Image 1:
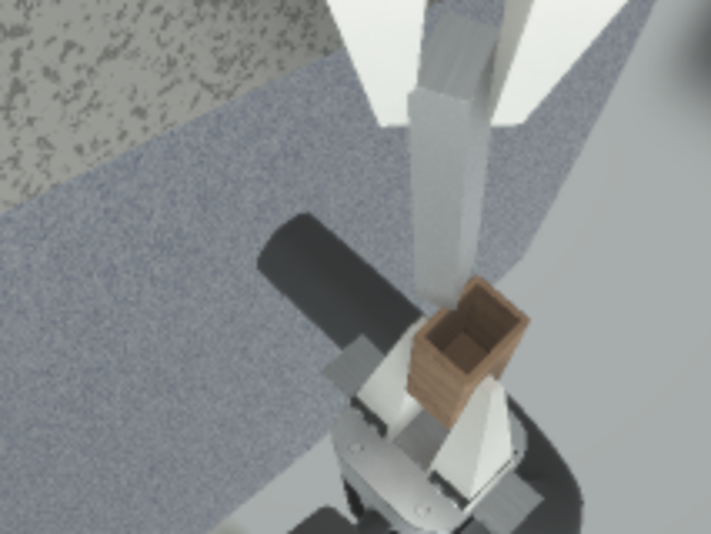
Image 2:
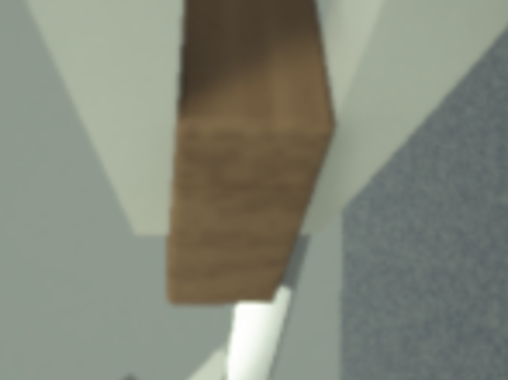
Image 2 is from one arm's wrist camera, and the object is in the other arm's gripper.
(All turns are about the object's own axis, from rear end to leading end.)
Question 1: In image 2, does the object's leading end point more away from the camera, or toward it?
Toward
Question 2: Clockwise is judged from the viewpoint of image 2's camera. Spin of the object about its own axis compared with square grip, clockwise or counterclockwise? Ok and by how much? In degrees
Counterclockwise, 23.8°
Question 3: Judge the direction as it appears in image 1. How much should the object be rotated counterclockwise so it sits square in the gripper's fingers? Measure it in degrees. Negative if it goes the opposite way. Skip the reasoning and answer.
23.8
